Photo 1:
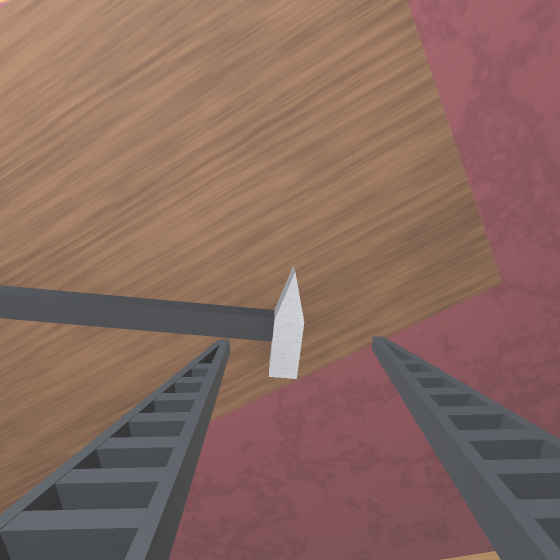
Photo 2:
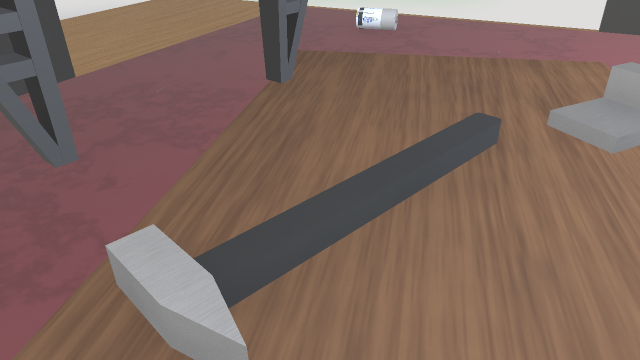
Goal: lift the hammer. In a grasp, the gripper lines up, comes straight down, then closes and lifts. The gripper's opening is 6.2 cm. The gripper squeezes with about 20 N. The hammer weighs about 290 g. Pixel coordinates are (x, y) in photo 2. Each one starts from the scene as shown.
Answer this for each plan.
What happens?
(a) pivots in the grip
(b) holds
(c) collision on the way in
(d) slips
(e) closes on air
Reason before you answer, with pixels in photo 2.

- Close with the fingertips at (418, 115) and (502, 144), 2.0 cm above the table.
Way in: clear.
Between the pads: nothing. They close 0.4 cm short of it.
Answer: e

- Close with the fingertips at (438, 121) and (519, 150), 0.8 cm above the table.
Way in: clear.
The fingers overlap it by 0.8 cm from their tips.
Width at the pads: 1.9 cm
Once gripped, the pads press on it head-on.
Weight: about 290 g
Center of mass: (214, 271), 20.2 cm horizontally from the middle of where it's gripped
That's more twist than the pads can resist.
Answer: a

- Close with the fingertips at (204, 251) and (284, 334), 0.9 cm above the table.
Way in: clear.
The fingers overlap it by 0.7 cm from their tips.
Width at the pads: 1.9 cm
Once gripped, the pads press on it head-on.
Weight: about 290 g
Center of mass: (214, 271), 0.5 cm horizontally from the middle of where it's gripped
The pads can hold that.
Answer: b

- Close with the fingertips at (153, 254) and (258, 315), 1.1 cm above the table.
Way in: a finger hits the hammer at (136, 234).
Answer: c

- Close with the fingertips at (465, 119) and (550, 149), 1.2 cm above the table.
Way in: clear.
The fingers overlap it by 0.5 cm from their tips.
Width at the pads: 1.8 cm
Once gripped, the pads press on it head-on.
Weight: about 290 g
Center of mass: (214, 271), 21.1 cm horizontally from the middle of where it's gripped
That's more twist than the pads can resist.
Answer: a

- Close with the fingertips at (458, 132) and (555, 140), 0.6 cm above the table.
Way in: a finger hits the hammer at (460, 120).
Answer: c
